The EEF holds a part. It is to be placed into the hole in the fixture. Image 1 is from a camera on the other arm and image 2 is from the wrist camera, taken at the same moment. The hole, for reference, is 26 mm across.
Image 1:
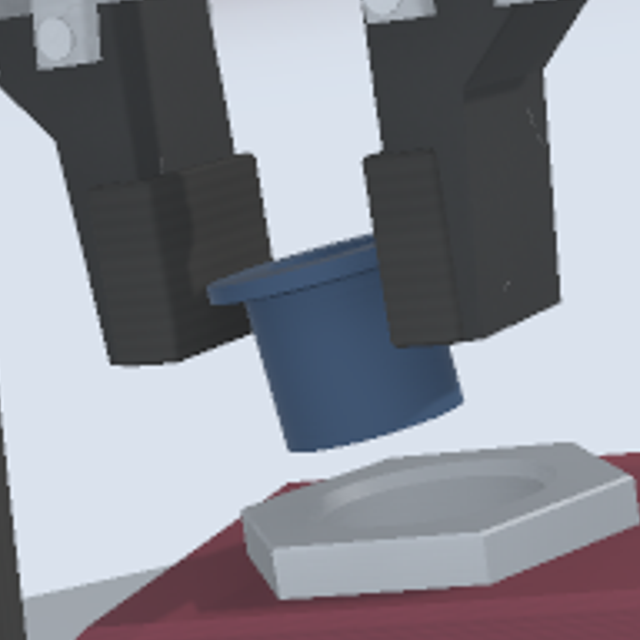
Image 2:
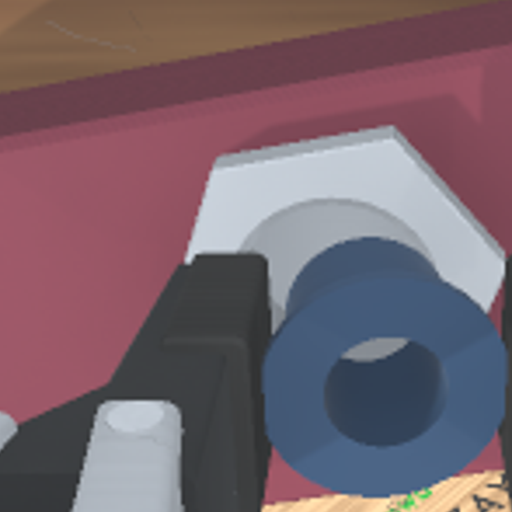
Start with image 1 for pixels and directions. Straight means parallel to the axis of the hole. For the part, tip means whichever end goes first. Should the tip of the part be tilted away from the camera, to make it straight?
Yes
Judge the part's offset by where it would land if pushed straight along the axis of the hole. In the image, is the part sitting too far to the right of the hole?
No
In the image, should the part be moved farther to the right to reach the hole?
Yes
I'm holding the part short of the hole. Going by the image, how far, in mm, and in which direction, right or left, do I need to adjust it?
5.1 mm, right
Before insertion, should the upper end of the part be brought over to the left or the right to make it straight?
right
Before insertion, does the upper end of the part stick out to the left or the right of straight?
left
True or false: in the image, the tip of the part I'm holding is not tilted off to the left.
True
